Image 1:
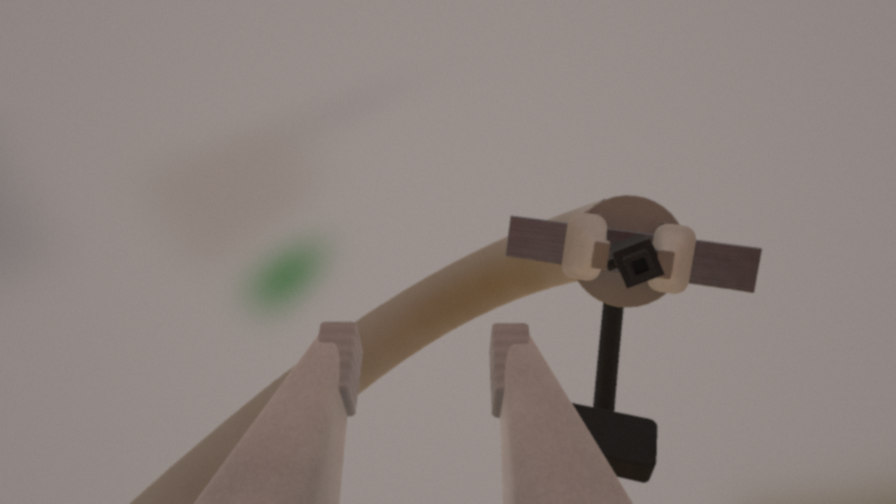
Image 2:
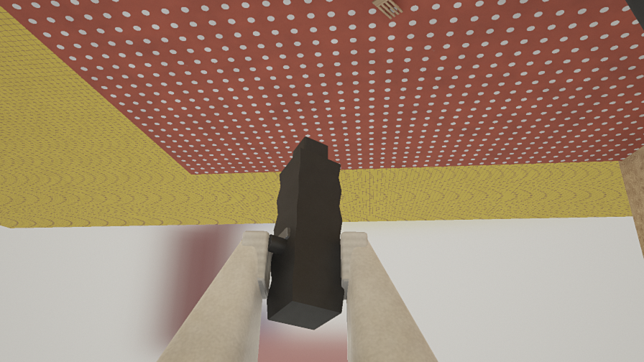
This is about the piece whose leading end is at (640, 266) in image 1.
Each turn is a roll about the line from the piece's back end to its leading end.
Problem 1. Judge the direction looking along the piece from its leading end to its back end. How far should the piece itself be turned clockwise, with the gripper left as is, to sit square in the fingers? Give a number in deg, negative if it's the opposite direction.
31

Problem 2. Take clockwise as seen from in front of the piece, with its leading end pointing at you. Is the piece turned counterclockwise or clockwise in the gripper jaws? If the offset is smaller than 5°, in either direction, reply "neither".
counterclockwise

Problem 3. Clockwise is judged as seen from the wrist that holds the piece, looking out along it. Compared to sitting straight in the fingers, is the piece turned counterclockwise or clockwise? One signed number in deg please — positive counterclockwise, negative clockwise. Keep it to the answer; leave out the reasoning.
-31

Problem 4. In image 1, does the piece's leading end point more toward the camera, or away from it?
toward

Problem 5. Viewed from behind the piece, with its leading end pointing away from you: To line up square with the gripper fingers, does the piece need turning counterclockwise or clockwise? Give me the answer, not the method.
counterclockwise
